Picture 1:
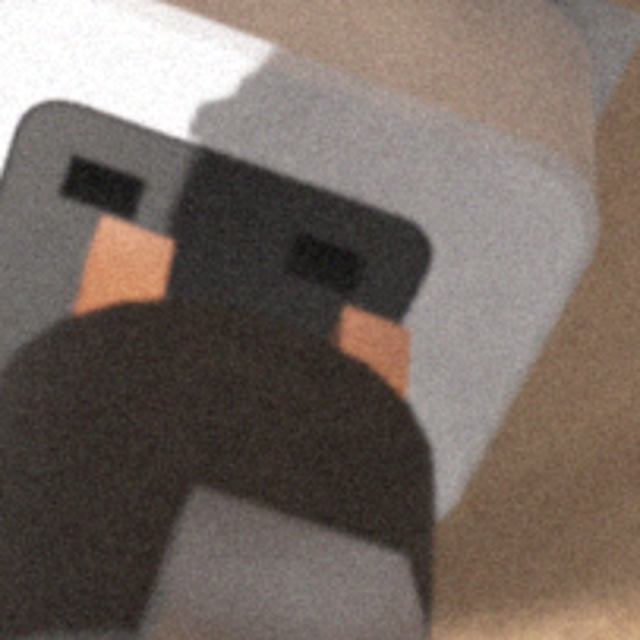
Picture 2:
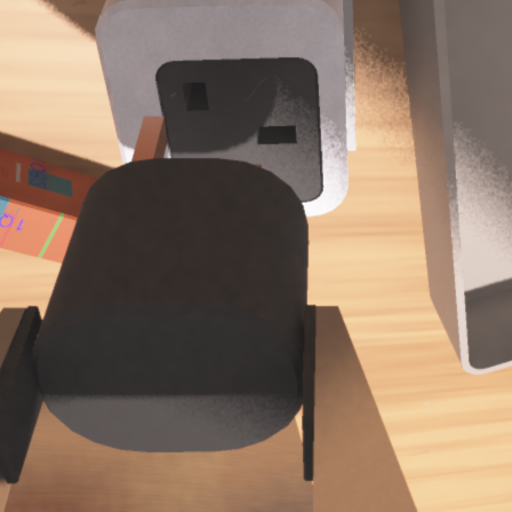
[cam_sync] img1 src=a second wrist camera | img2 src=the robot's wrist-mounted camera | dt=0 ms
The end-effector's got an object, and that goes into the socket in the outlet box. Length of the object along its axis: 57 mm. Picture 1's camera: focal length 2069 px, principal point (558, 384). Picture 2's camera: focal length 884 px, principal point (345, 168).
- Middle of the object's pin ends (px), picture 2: (207, 170)
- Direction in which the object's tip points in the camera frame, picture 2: [-0.02, -0.61, 0.79]

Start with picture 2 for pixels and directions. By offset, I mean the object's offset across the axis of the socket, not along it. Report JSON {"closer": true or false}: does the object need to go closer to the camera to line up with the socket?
{"closer": false}

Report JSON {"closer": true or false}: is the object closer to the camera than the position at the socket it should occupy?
{"closer": true}

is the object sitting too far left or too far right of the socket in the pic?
too far left

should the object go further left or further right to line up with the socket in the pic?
further right
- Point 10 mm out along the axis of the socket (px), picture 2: (240, 162)
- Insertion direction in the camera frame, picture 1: [-0.02, -0.61, 0.79]
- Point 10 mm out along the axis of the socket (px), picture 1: (172, 365)
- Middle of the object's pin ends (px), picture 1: (214, 366)
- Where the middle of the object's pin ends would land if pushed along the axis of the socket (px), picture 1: (234, 264)
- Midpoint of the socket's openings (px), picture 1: (185, 302)
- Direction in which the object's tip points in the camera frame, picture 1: [-0.02, -0.62, 0.79]
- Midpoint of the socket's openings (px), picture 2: (243, 136)
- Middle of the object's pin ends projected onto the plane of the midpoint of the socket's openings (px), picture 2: (215, 126)

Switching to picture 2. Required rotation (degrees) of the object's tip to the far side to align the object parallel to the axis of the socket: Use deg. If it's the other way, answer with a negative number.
0

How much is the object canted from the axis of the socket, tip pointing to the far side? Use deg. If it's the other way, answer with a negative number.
0
